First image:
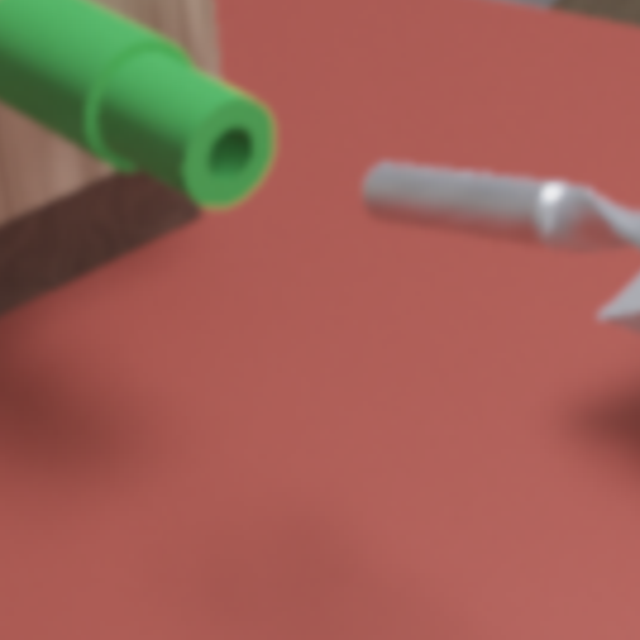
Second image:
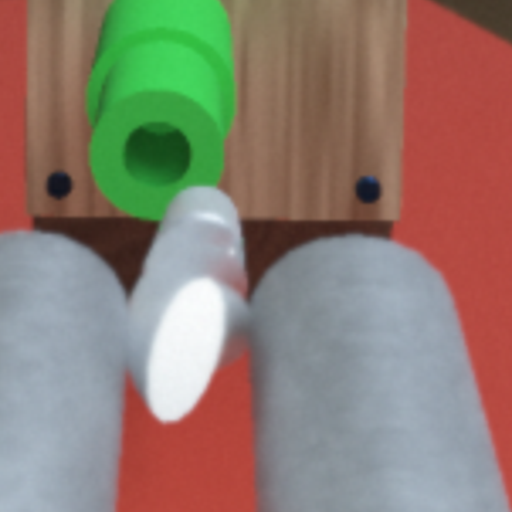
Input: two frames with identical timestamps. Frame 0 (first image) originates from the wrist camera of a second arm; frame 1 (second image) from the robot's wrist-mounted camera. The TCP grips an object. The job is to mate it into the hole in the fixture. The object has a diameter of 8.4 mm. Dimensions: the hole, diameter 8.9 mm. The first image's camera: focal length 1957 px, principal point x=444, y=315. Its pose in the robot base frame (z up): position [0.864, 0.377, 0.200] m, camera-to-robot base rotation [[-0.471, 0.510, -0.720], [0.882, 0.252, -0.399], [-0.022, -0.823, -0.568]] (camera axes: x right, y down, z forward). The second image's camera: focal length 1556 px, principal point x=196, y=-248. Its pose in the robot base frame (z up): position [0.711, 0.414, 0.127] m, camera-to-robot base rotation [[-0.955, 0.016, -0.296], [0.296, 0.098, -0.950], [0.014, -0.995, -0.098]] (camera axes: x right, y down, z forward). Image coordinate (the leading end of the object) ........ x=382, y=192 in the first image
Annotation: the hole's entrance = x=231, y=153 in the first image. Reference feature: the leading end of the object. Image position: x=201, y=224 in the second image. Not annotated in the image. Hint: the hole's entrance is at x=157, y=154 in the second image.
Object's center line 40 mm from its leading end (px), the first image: x=580, y=219
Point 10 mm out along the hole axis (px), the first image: x=274, y=177
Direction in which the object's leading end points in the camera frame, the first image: [-0.65, -0.13, 0.75]
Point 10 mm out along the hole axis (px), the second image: x=154, y=183
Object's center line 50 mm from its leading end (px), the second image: x=194, y=281
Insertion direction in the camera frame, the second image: [0.00, -0.10, 1.00]
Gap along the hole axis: 26.9 mm
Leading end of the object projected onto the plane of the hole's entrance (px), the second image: x=201, y=140
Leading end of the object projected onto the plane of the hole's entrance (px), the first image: x=259, y=128

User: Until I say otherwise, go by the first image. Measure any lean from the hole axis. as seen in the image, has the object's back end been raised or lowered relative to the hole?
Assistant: it's been raised.

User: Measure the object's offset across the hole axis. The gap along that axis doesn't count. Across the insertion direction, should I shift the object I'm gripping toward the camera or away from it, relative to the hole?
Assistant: I should shift it toward the camera.

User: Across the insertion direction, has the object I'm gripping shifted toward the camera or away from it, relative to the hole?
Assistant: It has shifted away from the camera.

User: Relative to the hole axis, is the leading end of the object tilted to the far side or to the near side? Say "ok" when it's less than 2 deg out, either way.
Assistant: Far side

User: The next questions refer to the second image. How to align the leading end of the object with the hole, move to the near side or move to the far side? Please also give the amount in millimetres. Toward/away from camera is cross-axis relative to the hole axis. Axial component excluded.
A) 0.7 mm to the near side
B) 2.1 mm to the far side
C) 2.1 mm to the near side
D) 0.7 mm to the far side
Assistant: B

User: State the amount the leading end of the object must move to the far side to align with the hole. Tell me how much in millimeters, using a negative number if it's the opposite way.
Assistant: 2.1
